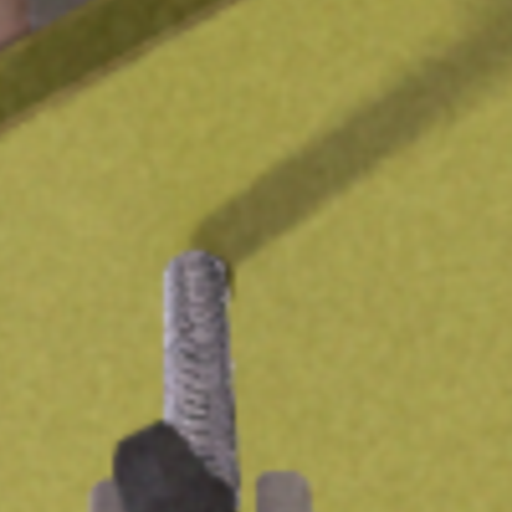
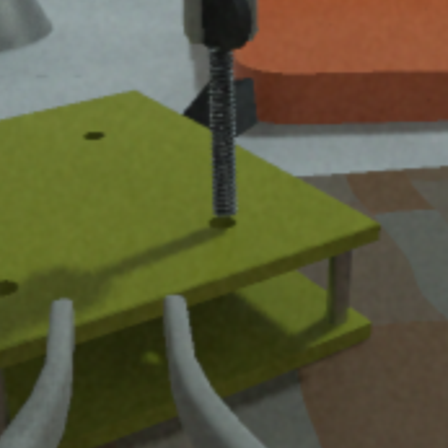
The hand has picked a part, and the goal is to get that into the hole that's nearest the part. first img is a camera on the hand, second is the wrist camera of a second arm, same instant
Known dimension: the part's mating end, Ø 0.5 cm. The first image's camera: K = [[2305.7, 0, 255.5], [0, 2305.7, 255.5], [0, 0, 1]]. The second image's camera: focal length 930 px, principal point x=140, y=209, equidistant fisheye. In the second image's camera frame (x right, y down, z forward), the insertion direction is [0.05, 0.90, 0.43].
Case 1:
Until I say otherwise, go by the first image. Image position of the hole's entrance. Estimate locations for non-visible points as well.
x=200, y=285
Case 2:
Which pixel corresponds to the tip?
x=194, y=277
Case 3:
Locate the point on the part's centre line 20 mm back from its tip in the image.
x=199, y=398
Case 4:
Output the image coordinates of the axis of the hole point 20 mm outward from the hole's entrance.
x=201, y=391
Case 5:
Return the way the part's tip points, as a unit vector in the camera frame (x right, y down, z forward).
[-0.04, -0.41, 0.91]
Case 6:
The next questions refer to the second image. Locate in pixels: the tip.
x=224, y=213
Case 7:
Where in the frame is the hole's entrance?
x=222, y=222
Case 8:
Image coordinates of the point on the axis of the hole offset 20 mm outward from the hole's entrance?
x=221, y=130
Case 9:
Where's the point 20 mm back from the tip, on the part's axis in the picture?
x=222, y=117
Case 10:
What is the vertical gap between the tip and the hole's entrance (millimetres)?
3
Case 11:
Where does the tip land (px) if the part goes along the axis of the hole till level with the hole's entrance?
x=225, y=226
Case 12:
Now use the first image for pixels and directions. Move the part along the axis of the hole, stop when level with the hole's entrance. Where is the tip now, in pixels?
x=194, y=263
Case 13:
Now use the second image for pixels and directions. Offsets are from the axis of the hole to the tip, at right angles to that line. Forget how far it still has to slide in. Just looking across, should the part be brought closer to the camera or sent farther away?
farther away
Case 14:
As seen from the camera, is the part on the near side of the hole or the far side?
near
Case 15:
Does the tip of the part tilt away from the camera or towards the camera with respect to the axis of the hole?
Towards
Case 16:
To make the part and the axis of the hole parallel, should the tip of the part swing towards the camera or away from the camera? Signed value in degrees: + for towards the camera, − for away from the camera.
-3.0
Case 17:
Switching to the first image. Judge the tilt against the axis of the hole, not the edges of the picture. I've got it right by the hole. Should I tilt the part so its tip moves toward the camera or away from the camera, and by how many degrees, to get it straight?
Tip away from the camera, 3.1°
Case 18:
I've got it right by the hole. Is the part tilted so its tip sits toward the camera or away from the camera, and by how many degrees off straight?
Tip toward the camera, 3.1°
